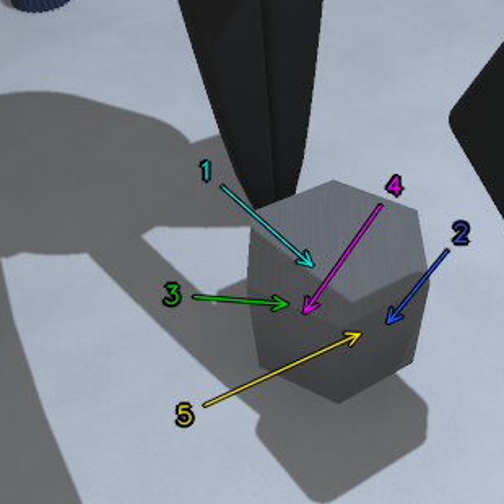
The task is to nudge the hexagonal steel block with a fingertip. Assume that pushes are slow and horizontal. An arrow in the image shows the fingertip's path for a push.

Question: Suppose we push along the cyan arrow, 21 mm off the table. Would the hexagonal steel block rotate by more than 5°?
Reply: No.
